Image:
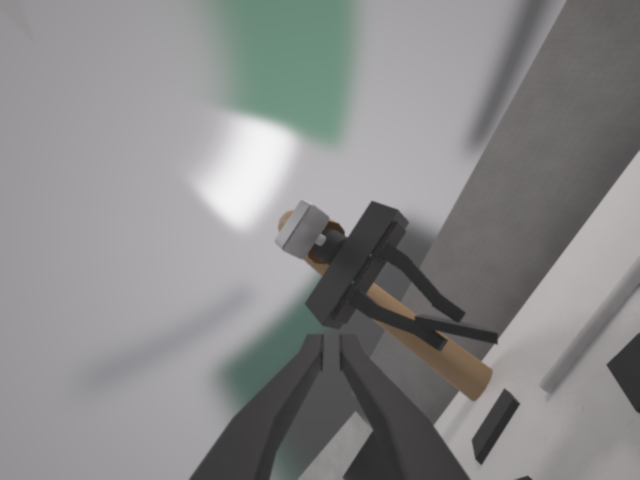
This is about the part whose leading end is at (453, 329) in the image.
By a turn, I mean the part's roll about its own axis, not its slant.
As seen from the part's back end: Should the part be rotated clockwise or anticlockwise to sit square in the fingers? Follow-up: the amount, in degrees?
26° anticlockwise

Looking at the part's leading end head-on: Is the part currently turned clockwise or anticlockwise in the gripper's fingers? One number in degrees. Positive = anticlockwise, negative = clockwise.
26
